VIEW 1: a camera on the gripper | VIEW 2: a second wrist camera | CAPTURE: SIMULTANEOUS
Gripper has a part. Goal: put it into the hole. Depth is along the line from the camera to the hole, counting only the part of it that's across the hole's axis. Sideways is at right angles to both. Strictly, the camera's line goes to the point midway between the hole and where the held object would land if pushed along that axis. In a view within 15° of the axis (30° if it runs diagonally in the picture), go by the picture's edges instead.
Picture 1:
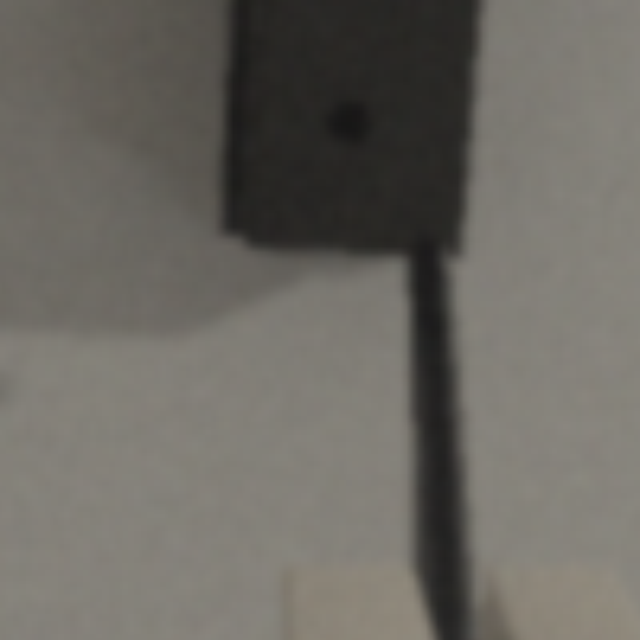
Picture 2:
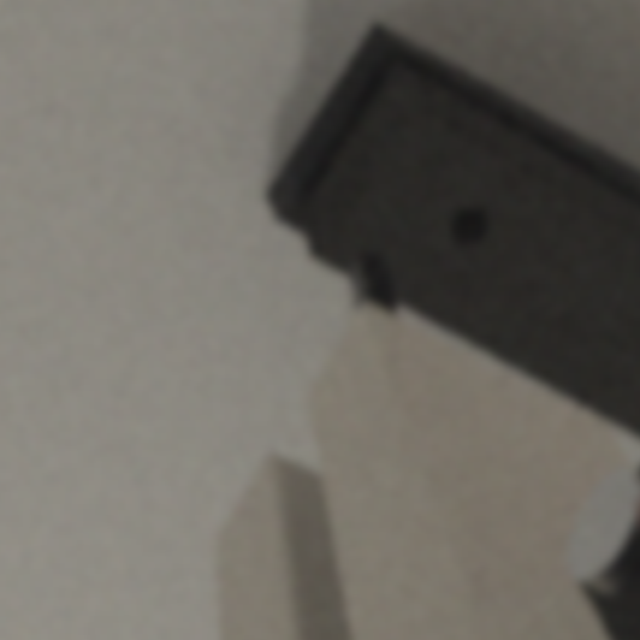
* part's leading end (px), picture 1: (429, 256)
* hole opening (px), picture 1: (348, 123)
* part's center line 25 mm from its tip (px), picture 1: (435, 385)
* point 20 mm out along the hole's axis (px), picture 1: (372, 168)
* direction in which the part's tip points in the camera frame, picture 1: [0.10, -0.51, 0.86]
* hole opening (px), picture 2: (470, 225)
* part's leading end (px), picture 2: (369, 270)
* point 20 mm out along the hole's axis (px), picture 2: (507, 300)
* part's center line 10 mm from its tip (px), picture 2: (372, 292)
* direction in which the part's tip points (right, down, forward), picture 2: [0.08, -0.22, 0.97]
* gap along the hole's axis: 0.010 m
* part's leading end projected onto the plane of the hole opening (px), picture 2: (357, 235)
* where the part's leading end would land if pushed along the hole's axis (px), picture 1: (415, 230)
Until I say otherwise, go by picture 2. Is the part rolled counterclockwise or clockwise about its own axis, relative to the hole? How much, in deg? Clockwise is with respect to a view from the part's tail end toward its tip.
Can't tell exactly from this view: somewhere between 7° clockwise and 29° counterclockwise. A closer look or another angle would help.
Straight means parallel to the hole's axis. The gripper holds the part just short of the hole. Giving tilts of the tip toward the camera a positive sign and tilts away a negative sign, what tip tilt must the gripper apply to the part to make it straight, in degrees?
+11°
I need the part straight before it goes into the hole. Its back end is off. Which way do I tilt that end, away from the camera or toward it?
Away from the camera.
